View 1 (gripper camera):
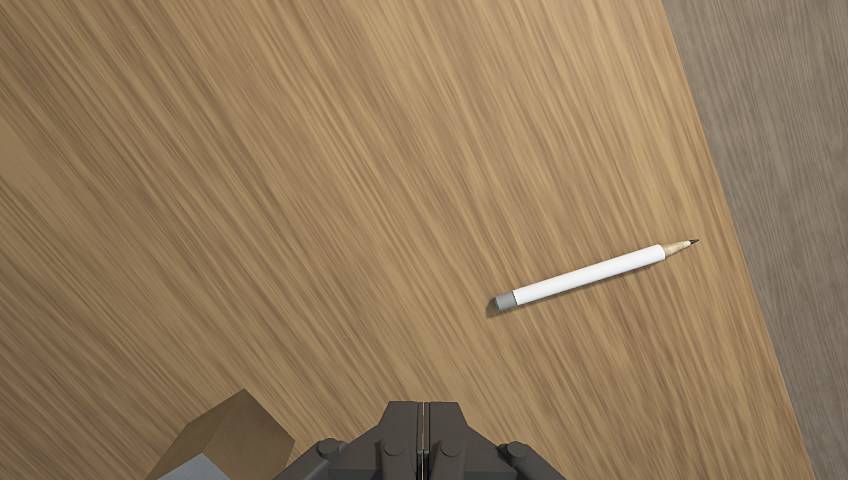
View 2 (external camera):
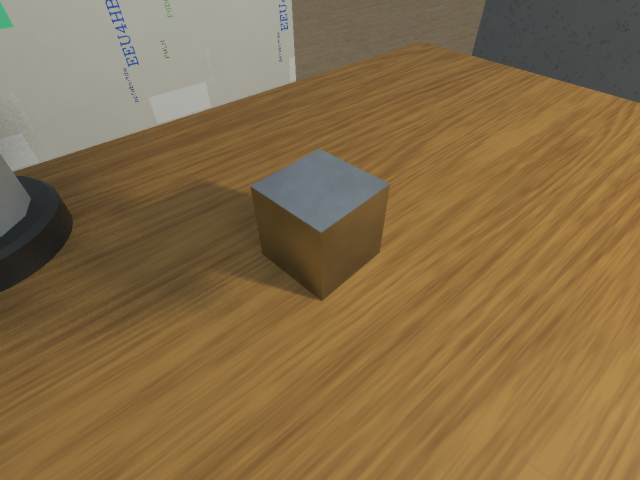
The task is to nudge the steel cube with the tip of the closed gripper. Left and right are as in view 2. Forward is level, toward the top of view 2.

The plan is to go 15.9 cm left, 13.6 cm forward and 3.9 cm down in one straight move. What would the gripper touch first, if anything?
Nothing
